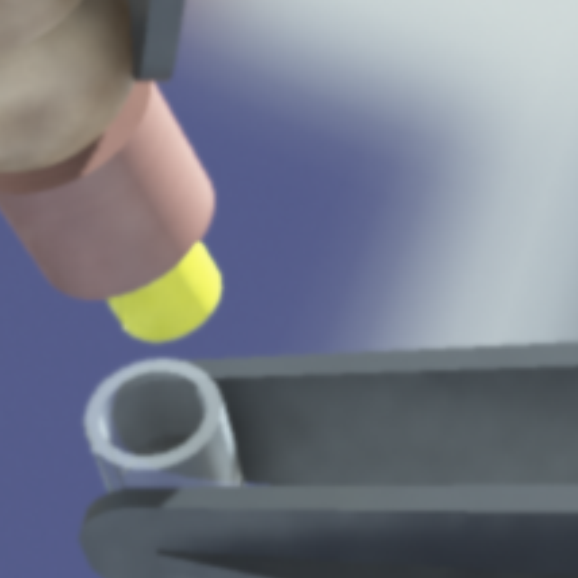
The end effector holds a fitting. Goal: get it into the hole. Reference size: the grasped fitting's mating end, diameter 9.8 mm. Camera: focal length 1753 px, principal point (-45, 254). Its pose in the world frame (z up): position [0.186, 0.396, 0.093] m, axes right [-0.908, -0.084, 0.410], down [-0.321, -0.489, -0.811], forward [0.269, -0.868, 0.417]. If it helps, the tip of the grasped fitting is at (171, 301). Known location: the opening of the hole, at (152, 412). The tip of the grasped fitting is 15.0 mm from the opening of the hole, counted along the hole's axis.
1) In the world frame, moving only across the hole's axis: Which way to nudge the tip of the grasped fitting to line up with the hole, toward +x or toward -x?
+x

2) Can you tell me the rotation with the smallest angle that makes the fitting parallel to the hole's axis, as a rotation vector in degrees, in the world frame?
[3, -3, 11]

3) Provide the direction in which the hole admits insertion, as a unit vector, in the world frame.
[-0.29, -0.95, -0.15]

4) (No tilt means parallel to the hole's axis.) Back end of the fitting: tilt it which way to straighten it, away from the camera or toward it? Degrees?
Toward the camera, 3°

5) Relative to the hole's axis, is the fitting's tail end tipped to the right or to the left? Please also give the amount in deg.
left, 11°

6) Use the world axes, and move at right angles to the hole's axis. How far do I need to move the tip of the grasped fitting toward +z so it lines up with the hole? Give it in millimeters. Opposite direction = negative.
-2.4

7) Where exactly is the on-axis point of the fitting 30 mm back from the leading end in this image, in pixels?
(28, 71)

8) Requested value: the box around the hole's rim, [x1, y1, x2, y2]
[100, 371, 206, 456]

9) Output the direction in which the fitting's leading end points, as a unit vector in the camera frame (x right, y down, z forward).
[0.46, 0.65, 0.61]

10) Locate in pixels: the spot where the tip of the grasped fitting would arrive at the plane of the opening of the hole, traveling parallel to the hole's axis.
(201, 402)
